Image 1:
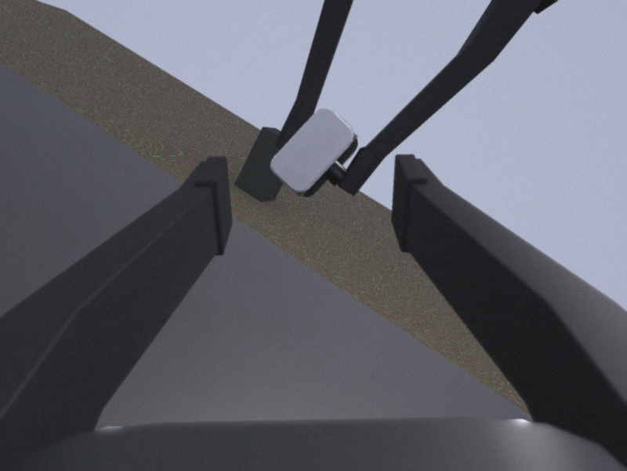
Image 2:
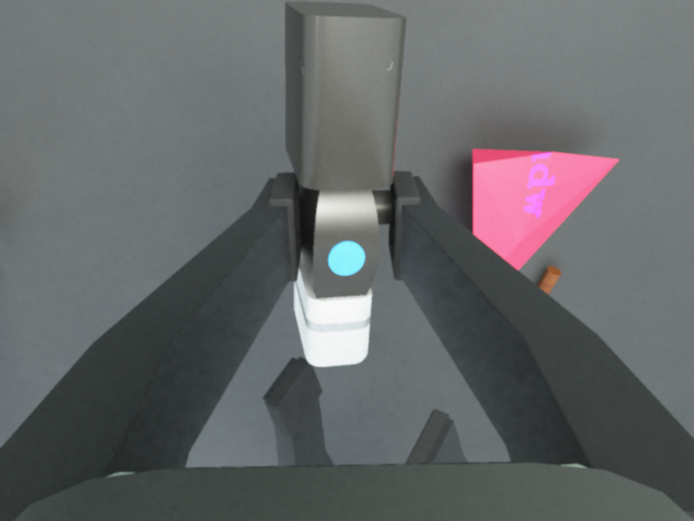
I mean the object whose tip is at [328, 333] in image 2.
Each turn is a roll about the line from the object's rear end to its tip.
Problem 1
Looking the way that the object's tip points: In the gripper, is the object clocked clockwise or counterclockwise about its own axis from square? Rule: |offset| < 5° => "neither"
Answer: Counterclockwise

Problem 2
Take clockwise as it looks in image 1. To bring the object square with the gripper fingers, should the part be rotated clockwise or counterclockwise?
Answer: Counterclockwise

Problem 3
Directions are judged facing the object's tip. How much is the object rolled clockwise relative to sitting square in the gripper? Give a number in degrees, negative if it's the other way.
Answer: 11.1
